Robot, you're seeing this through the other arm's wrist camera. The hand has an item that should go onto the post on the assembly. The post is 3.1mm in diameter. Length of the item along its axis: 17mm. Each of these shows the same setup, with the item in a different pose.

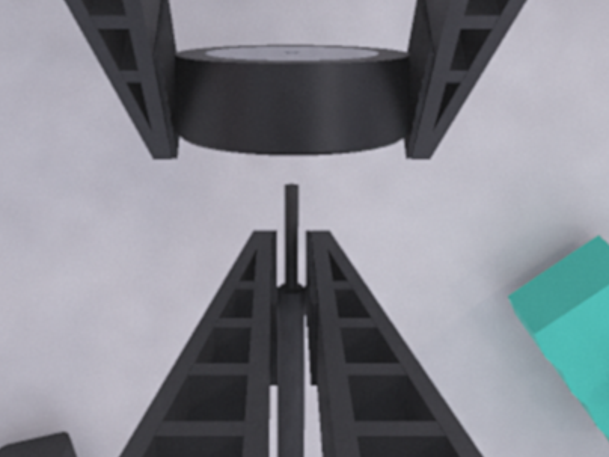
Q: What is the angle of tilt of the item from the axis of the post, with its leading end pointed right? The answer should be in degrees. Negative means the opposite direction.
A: 0

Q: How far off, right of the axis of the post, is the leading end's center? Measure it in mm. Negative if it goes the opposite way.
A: 0

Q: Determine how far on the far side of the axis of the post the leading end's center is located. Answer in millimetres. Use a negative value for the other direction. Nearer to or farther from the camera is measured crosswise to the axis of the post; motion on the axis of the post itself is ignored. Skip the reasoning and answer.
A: 0

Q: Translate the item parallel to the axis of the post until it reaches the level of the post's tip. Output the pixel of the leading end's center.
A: (291, 185)

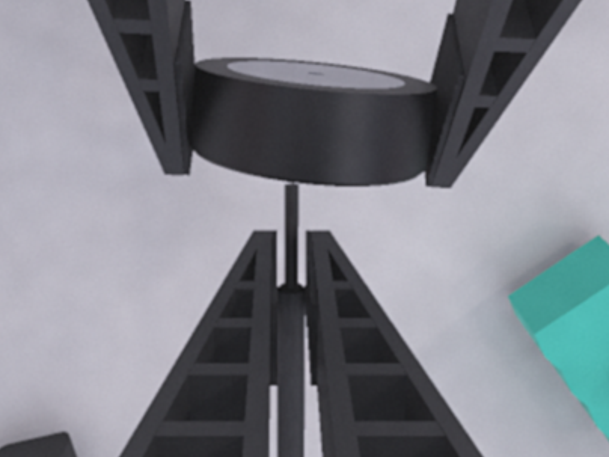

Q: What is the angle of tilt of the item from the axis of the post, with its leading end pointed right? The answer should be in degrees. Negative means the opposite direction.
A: -5

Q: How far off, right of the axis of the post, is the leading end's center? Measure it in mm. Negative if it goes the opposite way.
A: +3

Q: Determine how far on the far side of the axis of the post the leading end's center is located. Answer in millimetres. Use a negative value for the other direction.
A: -5

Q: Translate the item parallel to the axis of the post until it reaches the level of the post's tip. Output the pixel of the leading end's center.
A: (306, 192)

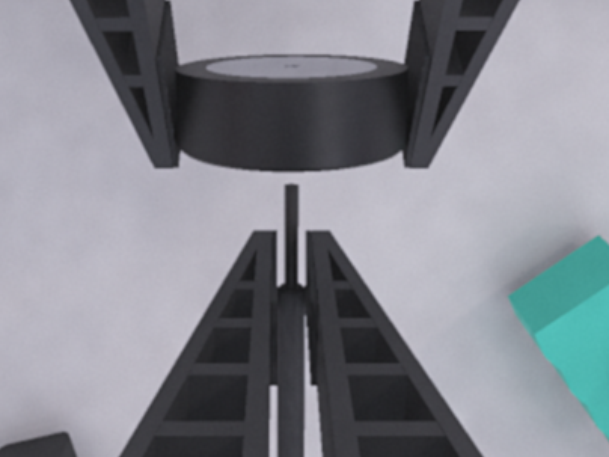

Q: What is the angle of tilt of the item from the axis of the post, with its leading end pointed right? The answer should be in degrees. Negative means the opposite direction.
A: 0

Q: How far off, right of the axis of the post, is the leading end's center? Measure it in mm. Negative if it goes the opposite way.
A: 0

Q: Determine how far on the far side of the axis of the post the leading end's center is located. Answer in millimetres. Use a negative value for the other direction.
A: +2

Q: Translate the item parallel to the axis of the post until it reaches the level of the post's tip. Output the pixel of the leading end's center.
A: (291, 183)

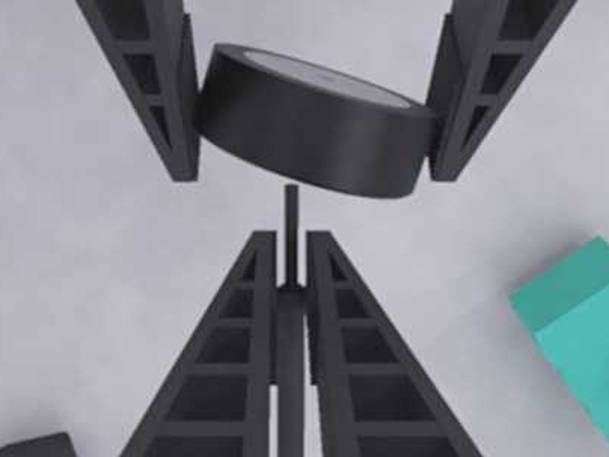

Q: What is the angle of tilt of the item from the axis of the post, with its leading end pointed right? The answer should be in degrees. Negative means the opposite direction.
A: -17

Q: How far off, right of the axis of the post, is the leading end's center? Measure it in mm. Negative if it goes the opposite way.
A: +2

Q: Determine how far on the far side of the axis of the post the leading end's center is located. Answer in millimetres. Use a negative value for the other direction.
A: -2

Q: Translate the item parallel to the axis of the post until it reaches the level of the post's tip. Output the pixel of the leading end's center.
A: (302, 188)
